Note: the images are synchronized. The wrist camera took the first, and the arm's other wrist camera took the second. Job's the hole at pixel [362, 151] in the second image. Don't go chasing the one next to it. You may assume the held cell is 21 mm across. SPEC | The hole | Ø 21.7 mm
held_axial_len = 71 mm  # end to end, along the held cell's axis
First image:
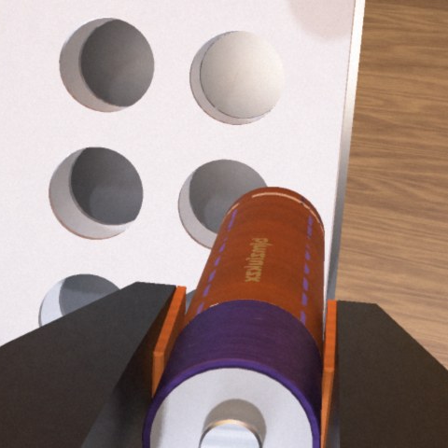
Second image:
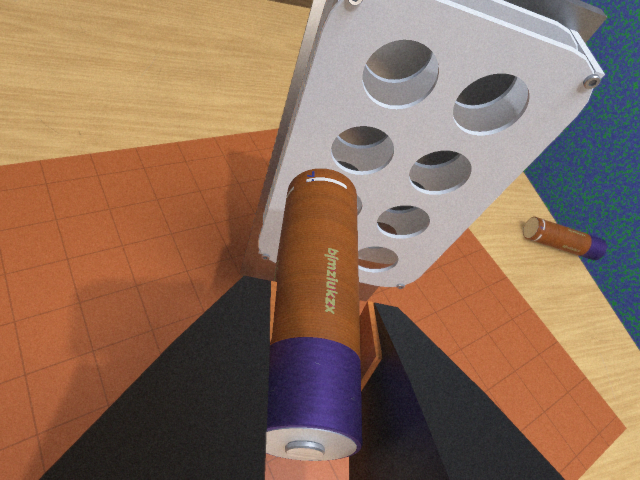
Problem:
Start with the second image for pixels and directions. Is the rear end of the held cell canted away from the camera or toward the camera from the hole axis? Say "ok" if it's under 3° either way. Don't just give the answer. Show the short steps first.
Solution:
Tip at [322, 195]
50 mm back along its center line: [311, 347]
If it were straight, that would be at [308, 356]
The difference has a component of 8.8 px toward the camera
At about 1.71 px/mm, that's 8.8 / 1.71 = 5.1 mm
Its rear end leans asin(5.1 / 50) = 6° that way, so its tip points away from the camera
=> Toward
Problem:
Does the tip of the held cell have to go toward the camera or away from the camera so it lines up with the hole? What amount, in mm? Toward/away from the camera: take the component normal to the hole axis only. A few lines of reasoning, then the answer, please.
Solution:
The second image: tip at [322, 195], hole at [362, 151]
The first image: tip at [272, 236], hole at [224, 205]
Let g be the gap along the axis, d the offset away from the second image's camera, and s the offset to the right in the second image
s ≈ -12.3 mm
In the second image it looks 12.7 mm out along the axis: 0.65 g + 0.75 d + 0.05 s = 12.7
In the first image it looks 0.2 mm out along the axis: 0.24 g - 0.7 d + 0.67 s = 0.2
Solving: g = 24.6 mm, d = -3.6 mm
=> Away, 3.6 mm
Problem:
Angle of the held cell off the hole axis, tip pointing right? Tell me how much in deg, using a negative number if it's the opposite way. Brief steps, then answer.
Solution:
Tip at [322, 195]
50 mm back along its center line: [311, 347]
If it were straight, that would be at [308, 356]
The difference has a component of 4.4 px right
At about 4.48 px/mm, that's 4.4 / 4.48 = 1.0 mm
Its rear end leans asin(1.0 / 50) = 1° that way, so its tip points left
=> -1
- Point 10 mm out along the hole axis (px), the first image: [218, 215]
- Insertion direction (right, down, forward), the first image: [-0.02, -0.06, 1.00]
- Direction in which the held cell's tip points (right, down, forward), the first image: [-0.02, -0.16, 0.99]
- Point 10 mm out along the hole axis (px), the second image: [362, 172]
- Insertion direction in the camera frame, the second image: [0.06, -0.80, 0.60]
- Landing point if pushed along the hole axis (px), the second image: [326, 142]
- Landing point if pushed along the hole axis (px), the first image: [280, 210]
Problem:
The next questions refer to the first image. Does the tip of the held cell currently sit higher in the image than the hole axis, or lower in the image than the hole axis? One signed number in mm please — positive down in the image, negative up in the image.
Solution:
+1.1
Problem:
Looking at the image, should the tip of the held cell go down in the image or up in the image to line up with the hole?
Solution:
Up
